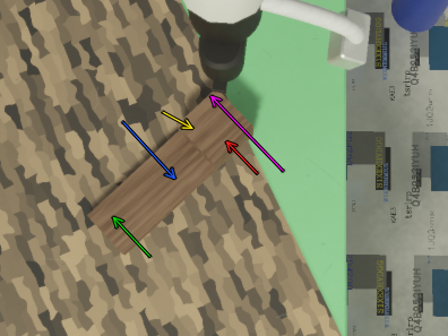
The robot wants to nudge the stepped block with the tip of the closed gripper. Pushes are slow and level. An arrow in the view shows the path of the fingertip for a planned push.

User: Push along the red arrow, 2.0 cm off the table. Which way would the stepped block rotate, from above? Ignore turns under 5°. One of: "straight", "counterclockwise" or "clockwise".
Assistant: counterclockwise
